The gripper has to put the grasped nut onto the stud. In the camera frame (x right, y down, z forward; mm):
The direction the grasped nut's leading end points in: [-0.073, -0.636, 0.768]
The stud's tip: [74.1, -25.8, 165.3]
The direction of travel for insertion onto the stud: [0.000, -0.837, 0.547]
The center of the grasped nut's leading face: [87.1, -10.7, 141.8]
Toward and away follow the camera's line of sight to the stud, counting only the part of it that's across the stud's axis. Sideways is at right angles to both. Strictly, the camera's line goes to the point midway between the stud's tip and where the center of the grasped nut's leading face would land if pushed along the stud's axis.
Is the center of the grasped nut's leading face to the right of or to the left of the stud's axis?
Right

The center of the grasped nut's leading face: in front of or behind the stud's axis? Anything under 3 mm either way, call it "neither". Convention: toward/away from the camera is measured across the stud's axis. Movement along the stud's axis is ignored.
neither

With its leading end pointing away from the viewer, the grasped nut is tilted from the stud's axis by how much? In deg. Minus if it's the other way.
12.0

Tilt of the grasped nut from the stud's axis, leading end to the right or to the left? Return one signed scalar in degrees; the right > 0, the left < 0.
-13.1
